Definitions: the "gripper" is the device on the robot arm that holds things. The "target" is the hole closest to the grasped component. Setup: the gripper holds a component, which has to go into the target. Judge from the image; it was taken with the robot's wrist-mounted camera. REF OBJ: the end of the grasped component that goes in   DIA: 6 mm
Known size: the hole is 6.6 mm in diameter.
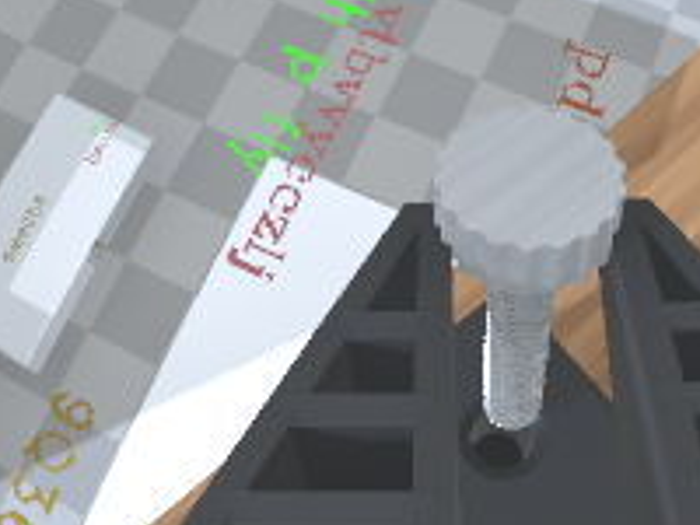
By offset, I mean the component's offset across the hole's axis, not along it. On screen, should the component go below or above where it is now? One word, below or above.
below
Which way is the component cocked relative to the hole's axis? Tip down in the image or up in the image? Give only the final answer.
Down
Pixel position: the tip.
(511, 405)
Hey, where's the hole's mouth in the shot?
(503, 436)
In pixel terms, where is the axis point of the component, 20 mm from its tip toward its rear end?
(520, 295)
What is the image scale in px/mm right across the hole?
9.6
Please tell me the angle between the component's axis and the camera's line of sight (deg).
28.4
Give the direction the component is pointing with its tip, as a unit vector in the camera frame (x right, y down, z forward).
[-0.06, 0.72, 0.69]
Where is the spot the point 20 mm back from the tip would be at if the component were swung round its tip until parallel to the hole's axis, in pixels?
(522, 367)
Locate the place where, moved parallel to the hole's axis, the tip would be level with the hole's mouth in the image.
(510, 408)
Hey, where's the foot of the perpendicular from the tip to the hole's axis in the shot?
(503, 433)
